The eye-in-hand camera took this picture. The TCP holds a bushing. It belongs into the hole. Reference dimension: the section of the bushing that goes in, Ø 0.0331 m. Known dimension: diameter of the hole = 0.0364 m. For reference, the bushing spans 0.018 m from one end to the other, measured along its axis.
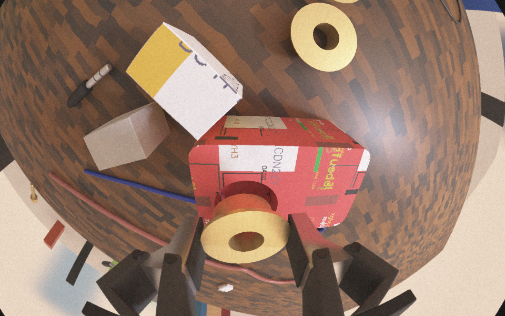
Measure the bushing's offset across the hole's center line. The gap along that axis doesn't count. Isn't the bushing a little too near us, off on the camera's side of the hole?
No
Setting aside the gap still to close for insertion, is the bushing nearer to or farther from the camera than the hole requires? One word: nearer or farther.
farther
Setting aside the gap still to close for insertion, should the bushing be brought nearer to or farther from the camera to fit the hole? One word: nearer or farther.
nearer
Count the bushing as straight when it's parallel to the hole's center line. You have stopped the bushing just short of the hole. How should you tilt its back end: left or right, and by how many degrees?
Left, 6°
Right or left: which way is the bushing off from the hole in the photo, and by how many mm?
Left, 2.2 mm
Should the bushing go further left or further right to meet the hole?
right
